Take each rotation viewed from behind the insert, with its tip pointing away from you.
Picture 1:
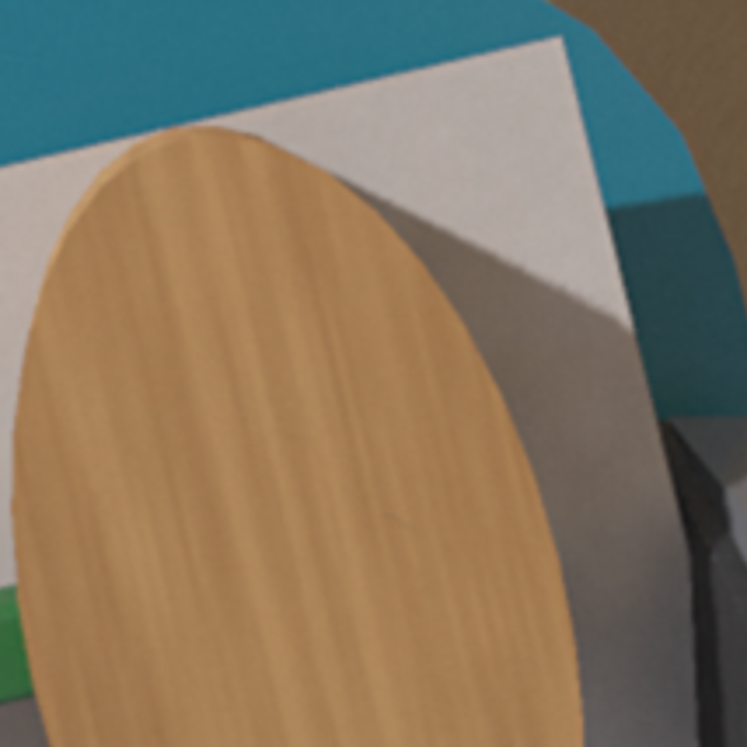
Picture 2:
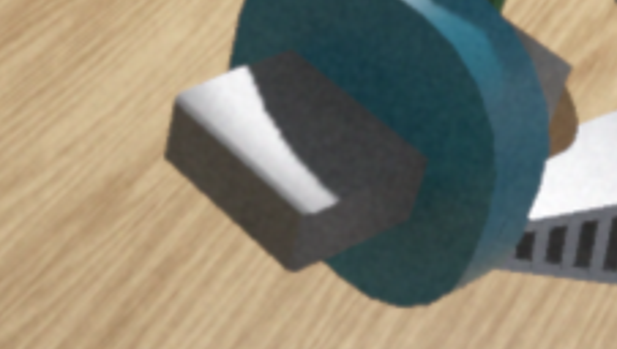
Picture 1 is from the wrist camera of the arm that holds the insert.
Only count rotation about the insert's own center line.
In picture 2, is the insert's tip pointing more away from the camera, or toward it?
Toward

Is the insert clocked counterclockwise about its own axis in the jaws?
Yes
